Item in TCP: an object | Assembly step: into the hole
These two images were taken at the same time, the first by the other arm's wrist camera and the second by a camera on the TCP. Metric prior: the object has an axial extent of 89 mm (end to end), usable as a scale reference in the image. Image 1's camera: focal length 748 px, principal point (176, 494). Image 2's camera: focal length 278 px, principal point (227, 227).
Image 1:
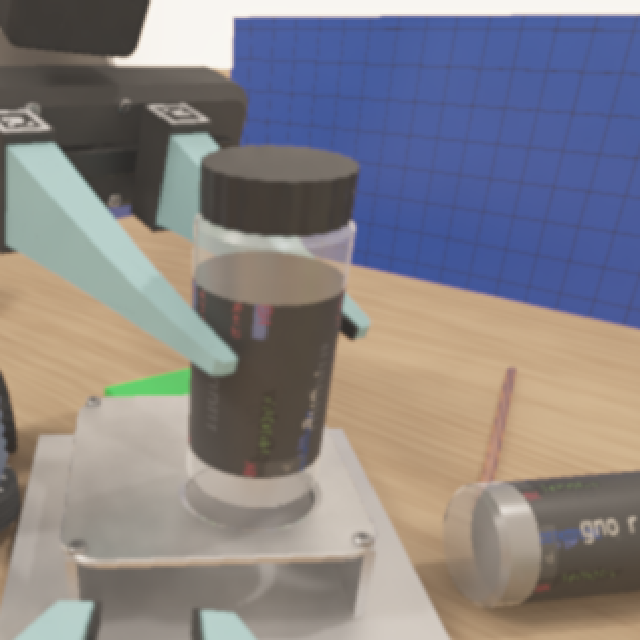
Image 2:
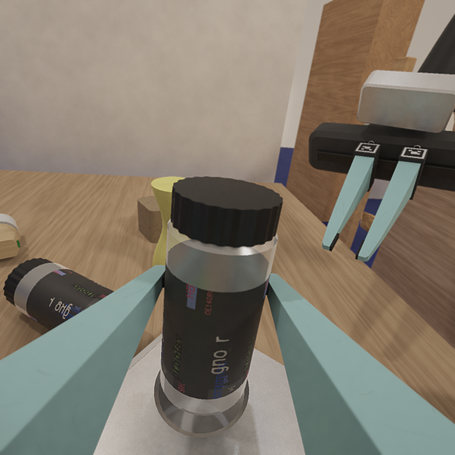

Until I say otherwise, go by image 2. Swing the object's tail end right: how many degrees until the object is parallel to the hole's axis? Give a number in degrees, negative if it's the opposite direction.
-1
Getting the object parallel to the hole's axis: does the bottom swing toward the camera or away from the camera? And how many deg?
Away, 4°
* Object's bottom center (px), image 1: (251, 472)
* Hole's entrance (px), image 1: (249, 490)
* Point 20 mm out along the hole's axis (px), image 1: (253, 432)
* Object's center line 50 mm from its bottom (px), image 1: (265, 317)
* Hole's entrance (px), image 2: (202, 384)
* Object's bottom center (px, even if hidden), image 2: (203, 375)
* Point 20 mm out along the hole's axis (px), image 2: (205, 356)
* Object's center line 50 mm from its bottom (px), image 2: (215, 285)
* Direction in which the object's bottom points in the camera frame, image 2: [-0.13, 0.91, 0.39]
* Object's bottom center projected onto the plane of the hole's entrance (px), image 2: (202, 384)
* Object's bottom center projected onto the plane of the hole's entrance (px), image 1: (250, 490)
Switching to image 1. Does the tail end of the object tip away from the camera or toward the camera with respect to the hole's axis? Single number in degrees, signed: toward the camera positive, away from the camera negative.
4
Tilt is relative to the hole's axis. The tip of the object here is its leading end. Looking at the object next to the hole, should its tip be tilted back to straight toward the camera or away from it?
Its tip should be tilted back toward the camera.
